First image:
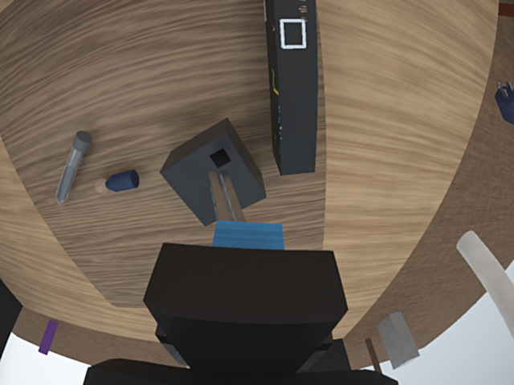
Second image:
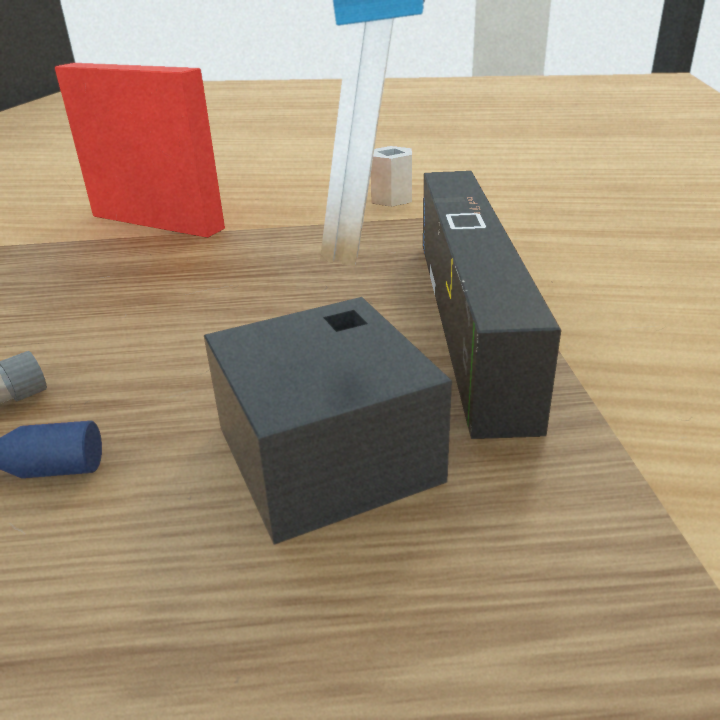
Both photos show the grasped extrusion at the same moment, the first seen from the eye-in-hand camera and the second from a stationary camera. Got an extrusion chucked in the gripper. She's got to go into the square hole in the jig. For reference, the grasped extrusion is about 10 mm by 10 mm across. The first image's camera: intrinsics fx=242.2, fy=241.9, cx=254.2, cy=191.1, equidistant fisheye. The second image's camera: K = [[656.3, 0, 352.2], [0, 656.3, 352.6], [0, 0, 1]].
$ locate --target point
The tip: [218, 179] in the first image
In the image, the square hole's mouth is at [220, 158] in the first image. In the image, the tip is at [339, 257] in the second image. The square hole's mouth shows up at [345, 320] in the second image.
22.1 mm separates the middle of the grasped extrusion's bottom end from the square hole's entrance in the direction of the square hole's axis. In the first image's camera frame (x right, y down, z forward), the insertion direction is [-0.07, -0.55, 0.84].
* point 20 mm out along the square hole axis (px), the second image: [342, 260]
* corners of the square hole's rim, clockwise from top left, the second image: [322, 317], [353, 309], [368, 323], [336, 332]
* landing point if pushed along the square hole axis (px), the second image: [343, 324]
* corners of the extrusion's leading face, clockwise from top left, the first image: [208, 171], [226, 170], [226, 186], [209, 187]
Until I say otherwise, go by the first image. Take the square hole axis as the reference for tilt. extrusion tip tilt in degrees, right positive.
-9
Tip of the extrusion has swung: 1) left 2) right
1
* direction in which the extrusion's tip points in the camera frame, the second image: [-0.14, 0.87, 0.47]
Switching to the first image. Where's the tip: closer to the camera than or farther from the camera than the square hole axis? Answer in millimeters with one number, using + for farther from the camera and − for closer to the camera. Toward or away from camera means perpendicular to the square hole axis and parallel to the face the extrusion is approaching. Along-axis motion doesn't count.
2.6
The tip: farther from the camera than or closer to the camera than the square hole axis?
farther
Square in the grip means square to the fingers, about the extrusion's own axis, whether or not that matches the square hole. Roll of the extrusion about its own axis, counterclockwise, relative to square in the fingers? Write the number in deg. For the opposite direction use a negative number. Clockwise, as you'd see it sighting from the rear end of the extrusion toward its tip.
-1
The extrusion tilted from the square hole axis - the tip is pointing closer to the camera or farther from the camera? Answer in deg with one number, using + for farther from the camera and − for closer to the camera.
6
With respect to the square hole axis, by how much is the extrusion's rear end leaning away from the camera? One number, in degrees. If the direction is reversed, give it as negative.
-6
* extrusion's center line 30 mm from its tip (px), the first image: [225, 206]
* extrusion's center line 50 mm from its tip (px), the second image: [365, 72]
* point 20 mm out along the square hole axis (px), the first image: [218, 173]
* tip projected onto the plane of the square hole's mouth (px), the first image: [220, 161]
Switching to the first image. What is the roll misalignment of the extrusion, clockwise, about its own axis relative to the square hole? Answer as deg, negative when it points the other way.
31
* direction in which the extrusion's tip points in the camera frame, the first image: [-0.25, -0.47, 0.85]
